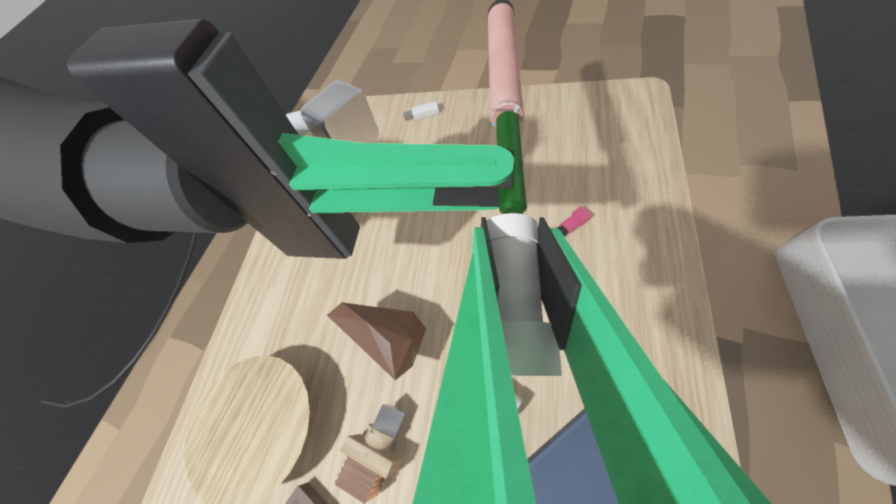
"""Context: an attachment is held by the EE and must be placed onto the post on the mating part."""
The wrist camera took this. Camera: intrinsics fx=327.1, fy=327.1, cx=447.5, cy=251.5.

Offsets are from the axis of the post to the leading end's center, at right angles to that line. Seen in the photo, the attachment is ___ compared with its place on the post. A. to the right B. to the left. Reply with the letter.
B

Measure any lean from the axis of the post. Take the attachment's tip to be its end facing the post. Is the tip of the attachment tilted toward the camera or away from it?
toward

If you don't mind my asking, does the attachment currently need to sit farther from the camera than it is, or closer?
farther
